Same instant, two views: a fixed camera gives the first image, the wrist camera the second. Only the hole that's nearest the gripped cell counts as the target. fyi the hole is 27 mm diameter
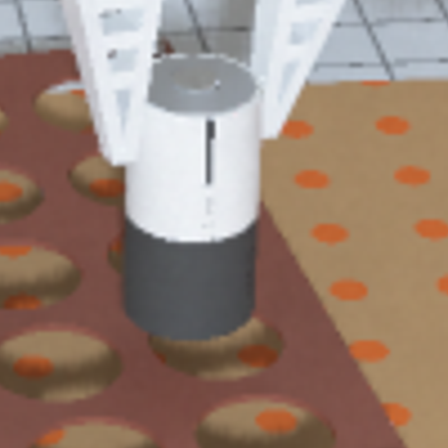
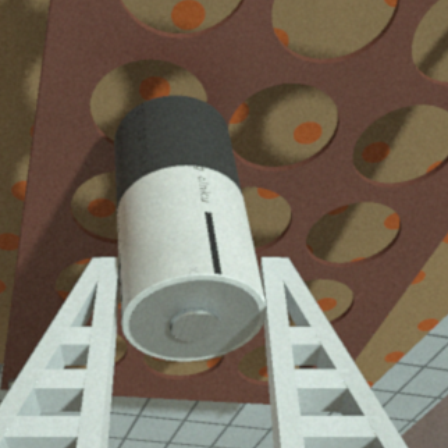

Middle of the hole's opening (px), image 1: [216, 340]
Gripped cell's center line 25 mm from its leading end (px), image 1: [191, 196]
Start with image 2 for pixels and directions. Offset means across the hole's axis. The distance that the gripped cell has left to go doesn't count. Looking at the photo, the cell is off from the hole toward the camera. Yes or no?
No
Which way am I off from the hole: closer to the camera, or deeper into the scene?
Deeper into the scene.
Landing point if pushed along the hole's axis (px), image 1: [187, 338]
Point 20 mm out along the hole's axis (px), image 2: [153, 168]
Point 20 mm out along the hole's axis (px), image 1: [220, 254]
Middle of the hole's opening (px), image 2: [149, 109]
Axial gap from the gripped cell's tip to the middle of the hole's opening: 7 mm
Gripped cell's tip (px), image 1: [188, 305]
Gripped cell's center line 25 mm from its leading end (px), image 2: [182, 220]
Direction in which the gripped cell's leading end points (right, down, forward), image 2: [-0.10, -0.72, 0.69]
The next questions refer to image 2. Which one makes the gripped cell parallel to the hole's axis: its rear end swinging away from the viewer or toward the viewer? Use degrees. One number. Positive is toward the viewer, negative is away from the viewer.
0
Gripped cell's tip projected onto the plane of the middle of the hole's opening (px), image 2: [169, 120]
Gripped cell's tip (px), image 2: [171, 141]
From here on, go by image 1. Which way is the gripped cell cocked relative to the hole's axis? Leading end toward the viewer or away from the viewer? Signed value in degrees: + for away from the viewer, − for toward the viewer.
0
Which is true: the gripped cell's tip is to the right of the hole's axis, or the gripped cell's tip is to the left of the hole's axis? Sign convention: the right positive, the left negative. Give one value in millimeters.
-6
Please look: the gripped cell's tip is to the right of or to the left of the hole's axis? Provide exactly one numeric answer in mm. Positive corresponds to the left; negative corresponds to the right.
6
